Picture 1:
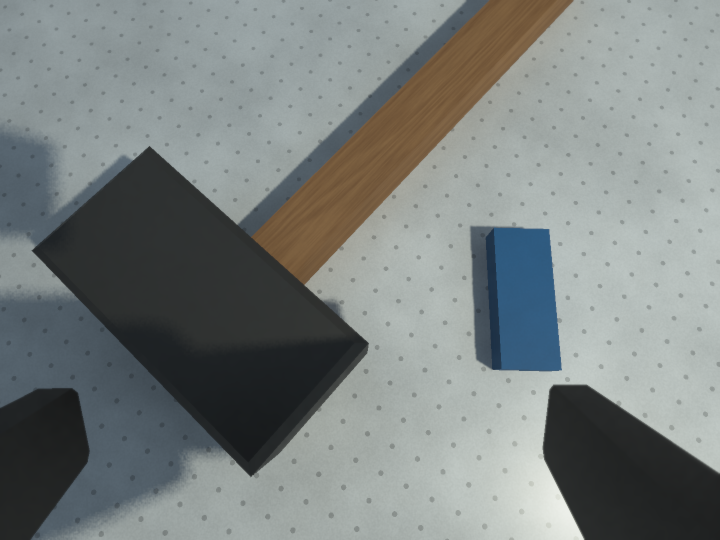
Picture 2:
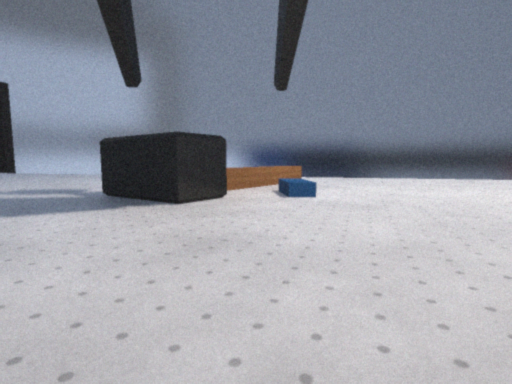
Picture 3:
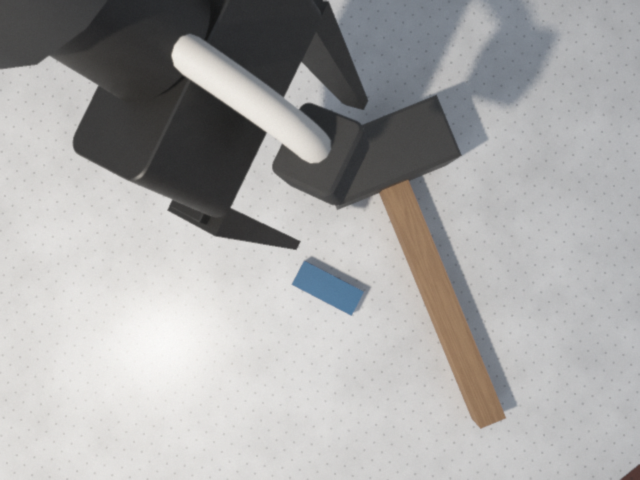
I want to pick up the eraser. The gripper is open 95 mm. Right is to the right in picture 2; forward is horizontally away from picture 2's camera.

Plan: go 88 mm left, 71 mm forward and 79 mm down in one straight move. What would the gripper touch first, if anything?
The mallet
